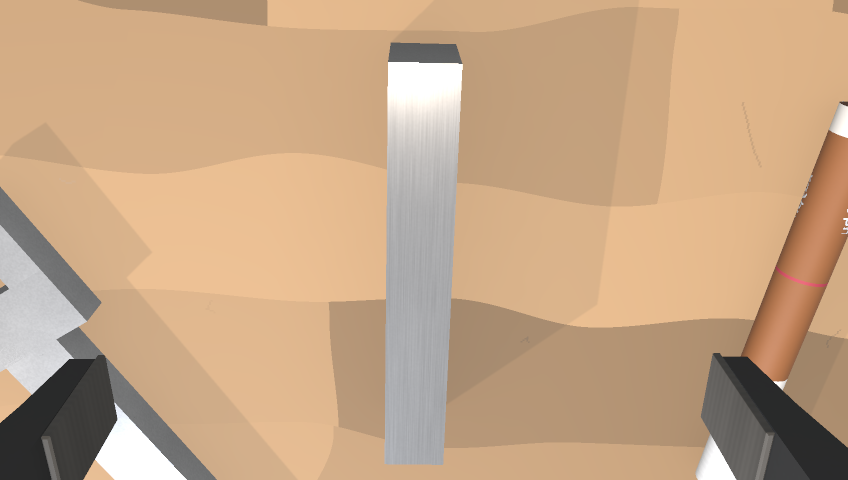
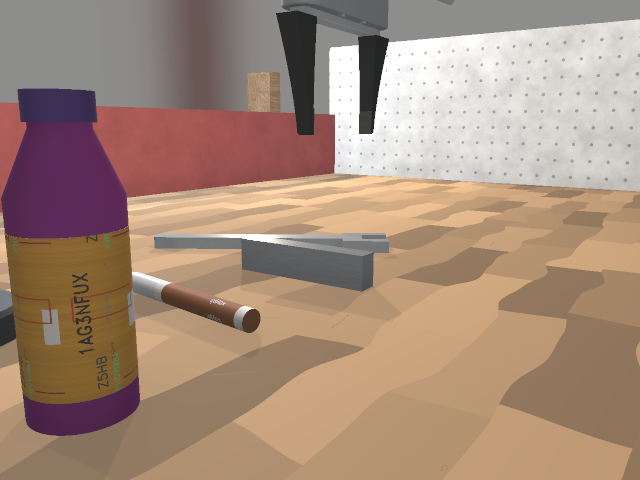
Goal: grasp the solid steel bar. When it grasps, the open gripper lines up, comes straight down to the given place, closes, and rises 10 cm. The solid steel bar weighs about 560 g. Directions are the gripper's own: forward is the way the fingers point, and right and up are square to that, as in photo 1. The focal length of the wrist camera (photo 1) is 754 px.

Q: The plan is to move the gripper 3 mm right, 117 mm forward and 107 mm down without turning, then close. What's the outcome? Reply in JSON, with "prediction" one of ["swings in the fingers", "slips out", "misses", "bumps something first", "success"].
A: {"prediction": "misses"}
